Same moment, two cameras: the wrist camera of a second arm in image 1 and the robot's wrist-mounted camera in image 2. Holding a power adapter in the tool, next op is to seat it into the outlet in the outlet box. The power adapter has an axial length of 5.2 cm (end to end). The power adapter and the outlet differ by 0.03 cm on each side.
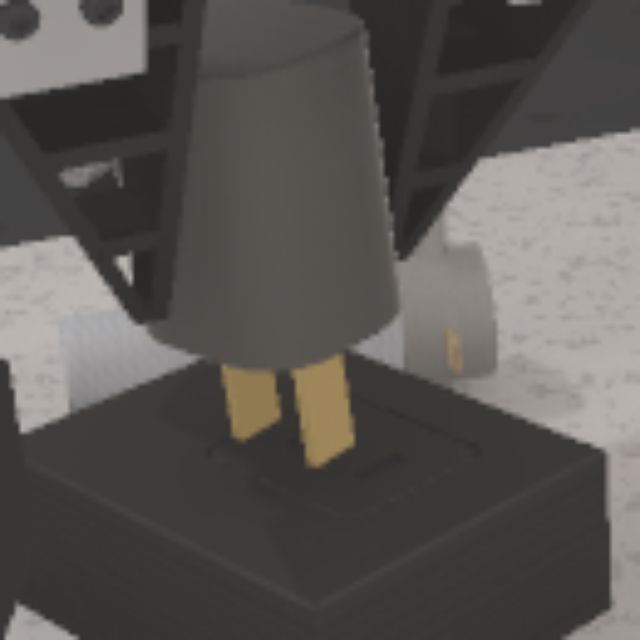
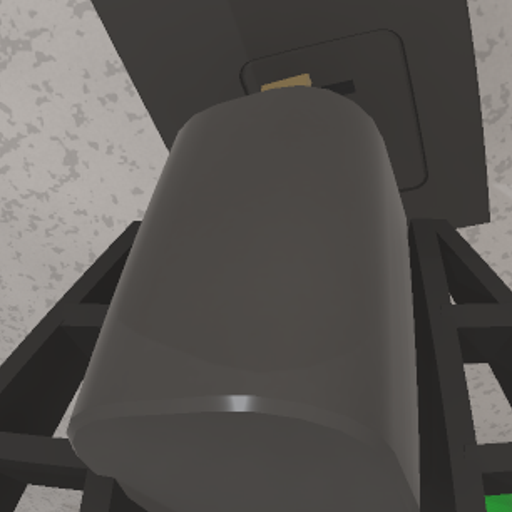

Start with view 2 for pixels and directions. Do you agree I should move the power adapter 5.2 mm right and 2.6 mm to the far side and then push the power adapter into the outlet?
No. Swing the power adapter's back end 3.6° right, pivoting on its tip. Roll it 3.2° clockwise, as seen from its back end. Then make that move, and slide it straight in.
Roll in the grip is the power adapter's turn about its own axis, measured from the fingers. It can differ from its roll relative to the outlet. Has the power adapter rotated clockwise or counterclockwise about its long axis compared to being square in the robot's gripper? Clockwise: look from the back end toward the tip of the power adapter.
Counterclockwise
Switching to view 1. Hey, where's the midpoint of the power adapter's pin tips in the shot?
[294, 443]
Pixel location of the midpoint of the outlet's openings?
[344, 451]
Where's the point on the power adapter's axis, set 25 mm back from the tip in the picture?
[263, 251]
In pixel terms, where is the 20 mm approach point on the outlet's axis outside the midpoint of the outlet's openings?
[332, 298]
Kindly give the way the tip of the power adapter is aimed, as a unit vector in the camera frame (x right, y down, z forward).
[0.07, 0.93, 0.36]
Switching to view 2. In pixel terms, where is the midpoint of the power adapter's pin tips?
[303, 121]
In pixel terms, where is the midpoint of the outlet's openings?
[340, 129]
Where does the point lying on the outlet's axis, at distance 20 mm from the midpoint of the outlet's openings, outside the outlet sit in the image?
[348, 226]
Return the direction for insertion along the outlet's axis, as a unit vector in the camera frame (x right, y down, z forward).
[0.05, -0.73, 0.69]
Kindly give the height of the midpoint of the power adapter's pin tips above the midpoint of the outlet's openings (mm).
1.7
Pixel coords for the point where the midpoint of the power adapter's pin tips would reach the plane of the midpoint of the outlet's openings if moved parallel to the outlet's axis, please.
[303, 115]
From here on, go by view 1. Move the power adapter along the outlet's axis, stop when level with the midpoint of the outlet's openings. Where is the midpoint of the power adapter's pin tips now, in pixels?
[295, 456]
